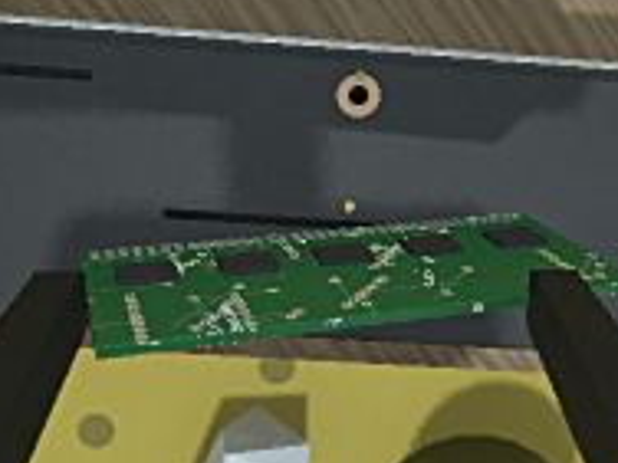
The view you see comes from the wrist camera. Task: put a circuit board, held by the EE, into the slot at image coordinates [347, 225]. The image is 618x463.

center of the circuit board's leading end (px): [317, 235]
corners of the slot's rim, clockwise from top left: [167, 208], [524, 231], [523, 241], [167, 218]
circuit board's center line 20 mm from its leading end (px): [359, 278]
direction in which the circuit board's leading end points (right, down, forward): [-0.33, -0.15, 0.93]
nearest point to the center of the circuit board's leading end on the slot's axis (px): [358, 284]
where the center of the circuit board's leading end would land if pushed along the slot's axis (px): [314, 185]

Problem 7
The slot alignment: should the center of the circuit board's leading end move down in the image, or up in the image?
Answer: down

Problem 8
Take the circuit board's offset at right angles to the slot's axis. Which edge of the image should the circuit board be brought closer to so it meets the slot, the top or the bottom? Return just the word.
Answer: bottom

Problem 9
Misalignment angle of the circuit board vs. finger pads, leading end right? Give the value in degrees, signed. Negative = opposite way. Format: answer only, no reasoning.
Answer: -17

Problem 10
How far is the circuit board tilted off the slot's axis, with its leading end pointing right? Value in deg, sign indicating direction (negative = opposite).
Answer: -16

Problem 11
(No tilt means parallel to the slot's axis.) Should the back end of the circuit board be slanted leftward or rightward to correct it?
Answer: It should be slanted leftward.

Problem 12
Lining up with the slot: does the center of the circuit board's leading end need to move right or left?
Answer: right

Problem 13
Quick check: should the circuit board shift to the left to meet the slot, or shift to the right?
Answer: It should shift to the right.

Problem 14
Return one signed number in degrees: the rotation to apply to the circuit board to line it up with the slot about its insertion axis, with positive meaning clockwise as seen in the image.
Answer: 4

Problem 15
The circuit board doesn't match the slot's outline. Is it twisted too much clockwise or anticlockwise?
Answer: anticlockwise
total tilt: 16°
